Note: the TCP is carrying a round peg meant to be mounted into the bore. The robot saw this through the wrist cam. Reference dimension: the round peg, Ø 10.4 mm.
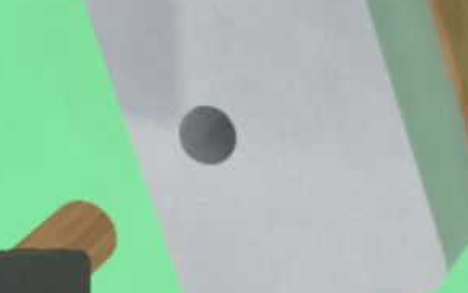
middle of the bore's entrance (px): [207, 135]
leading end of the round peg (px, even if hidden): [87, 230]
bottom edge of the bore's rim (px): [204, 164]
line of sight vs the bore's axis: 29°
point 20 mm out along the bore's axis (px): [155, 167]
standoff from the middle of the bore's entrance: 0.043 m
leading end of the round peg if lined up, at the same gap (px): [85, 211]
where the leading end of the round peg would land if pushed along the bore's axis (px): [208, 152]
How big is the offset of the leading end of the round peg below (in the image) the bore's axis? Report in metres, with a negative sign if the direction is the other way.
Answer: 0.003
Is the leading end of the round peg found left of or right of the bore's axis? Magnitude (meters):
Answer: right, 0.001 m
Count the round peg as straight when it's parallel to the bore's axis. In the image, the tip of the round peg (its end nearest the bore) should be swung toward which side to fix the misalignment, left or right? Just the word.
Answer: right
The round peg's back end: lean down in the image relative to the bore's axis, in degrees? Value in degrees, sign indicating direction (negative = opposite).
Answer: 3
